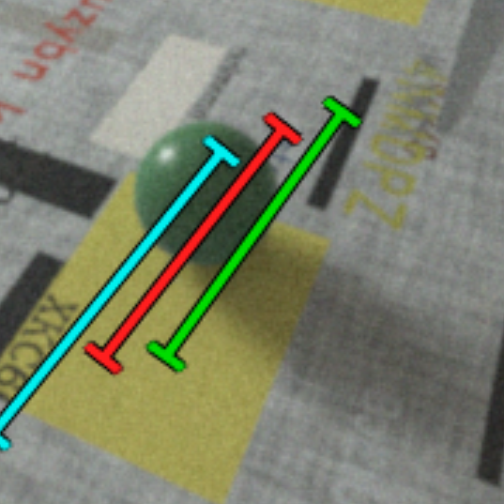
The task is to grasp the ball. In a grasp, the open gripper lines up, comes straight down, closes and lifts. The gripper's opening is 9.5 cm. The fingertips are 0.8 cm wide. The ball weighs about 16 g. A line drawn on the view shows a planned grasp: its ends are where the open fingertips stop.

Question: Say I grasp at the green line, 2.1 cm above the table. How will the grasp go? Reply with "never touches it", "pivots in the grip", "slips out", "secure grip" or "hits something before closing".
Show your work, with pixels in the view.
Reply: Open fingertips: [166, 356] and [342, 112]
Way in: clear.
The fingers overlap it by 0.9 cm from their tips.
They meet a corner or a slope.
That's too steep for friction to hold.
Answer: slips out
